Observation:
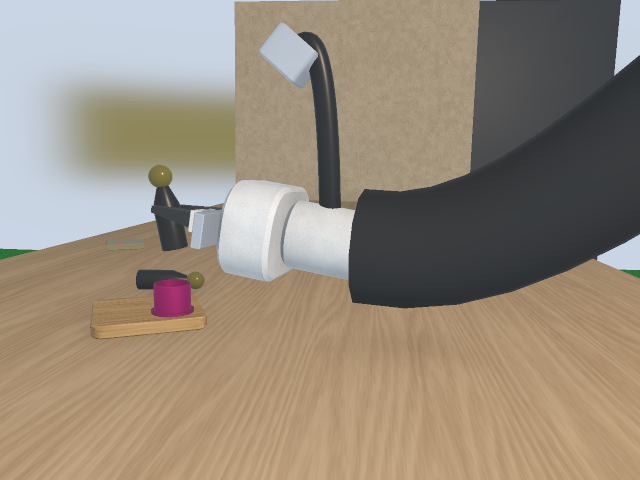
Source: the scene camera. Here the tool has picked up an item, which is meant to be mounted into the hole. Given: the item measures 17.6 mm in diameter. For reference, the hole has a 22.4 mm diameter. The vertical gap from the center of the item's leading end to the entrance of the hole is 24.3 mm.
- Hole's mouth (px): x=172, y=283
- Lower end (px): x=175, y=248
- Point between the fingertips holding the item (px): x=163, y=207
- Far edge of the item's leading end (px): x=175, y=247
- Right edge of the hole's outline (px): x=188, y=282
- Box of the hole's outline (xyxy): [155, 279, 188, 286]
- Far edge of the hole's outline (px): x=172, y=279
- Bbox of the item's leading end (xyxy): [162, 245, 187, 251]
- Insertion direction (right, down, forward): [-0.02, 0.99, 0.14]
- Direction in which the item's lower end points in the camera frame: [0.16, 0.98, 0.14]
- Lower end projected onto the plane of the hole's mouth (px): x=176, y=283
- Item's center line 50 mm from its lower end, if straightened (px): x=173, y=174
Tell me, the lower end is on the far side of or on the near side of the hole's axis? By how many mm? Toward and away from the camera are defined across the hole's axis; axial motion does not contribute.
Hard to tell from this view: somewhere between 6.0 mm to the near side and 8.0 mm to the far side. I'd look again from closer, or from another side.
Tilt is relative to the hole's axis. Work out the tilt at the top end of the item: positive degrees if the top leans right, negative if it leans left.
-9.9°
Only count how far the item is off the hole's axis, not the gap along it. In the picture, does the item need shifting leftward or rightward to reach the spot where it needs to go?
It needs shifting leftward.
